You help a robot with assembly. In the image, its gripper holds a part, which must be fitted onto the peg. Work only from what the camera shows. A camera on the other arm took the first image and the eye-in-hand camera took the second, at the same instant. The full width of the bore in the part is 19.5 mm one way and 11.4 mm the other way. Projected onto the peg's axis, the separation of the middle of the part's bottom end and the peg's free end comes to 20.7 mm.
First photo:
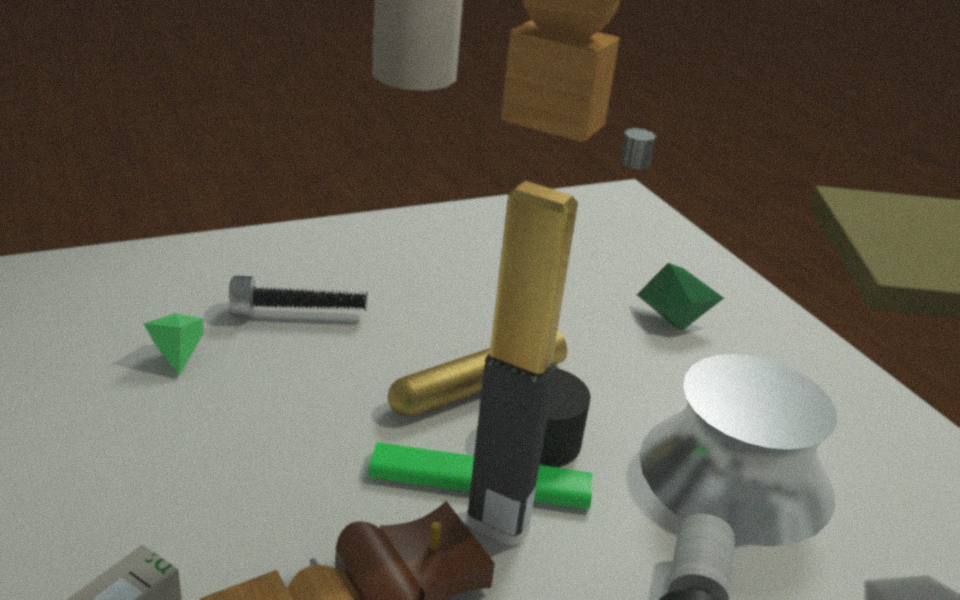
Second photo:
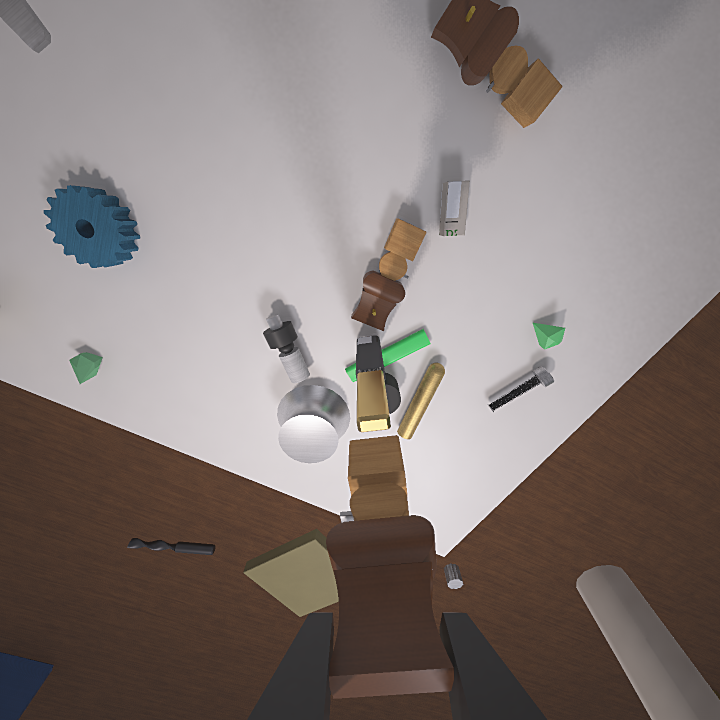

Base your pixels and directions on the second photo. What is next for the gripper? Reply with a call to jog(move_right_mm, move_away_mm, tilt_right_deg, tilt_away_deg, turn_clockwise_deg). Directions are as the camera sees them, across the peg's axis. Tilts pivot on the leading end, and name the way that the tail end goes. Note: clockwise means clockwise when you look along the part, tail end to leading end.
jog(-0.1, 0.1, 0, 0, 0)
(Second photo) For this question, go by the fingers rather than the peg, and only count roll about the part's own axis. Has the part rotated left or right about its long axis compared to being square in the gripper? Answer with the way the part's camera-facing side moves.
Left
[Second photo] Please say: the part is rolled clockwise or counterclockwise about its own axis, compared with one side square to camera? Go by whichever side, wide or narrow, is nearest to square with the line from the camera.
Counterclockwise
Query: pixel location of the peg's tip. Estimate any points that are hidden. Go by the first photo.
(544, 192)
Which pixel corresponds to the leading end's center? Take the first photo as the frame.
(553, 122)
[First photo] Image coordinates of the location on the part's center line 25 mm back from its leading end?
(566, 29)
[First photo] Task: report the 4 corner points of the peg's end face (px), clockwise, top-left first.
(515, 189), (525, 181), (572, 195), (563, 203)
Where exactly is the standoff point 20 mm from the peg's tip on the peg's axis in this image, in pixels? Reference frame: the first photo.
(553, 124)
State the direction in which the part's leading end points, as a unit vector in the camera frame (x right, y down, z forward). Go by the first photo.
[-0.09, 0.85, 0.53]
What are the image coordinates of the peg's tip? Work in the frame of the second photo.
(373, 425)
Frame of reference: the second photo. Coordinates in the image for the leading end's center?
(375, 450)
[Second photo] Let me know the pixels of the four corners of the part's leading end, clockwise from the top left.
(349, 440), (398, 434), (401, 460), (353, 465)
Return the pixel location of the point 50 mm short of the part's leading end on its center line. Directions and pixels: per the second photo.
(382, 545)
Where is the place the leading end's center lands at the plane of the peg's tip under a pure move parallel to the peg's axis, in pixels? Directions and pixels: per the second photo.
(374, 425)
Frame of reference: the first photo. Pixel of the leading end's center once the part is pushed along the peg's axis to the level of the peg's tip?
(543, 192)
